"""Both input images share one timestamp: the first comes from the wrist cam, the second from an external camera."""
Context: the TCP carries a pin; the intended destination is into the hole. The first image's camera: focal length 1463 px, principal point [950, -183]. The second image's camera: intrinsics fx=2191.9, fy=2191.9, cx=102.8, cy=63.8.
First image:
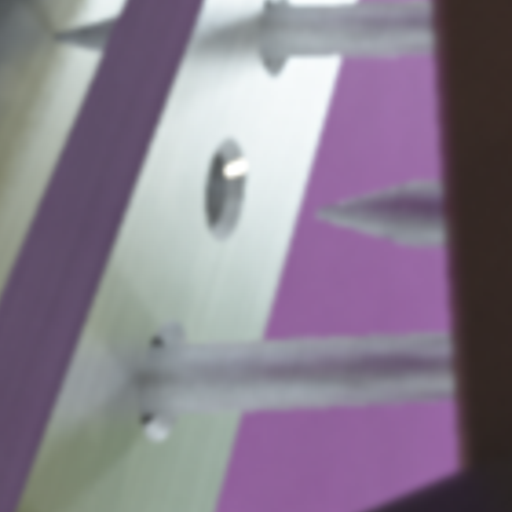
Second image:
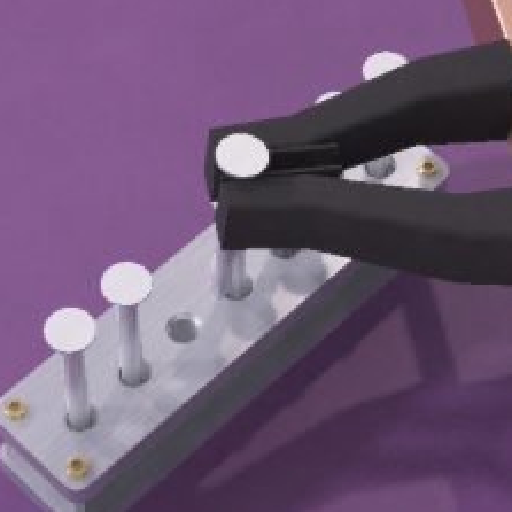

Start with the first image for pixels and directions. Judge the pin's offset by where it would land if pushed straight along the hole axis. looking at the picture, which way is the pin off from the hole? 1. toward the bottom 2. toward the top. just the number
1
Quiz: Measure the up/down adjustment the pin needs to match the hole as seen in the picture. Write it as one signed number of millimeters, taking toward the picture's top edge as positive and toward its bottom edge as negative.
+2.5 mm
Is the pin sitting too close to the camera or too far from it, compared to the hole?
Too close
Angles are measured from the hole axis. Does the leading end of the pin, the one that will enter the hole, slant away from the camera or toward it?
away
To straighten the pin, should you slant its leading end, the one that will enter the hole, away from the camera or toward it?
toward
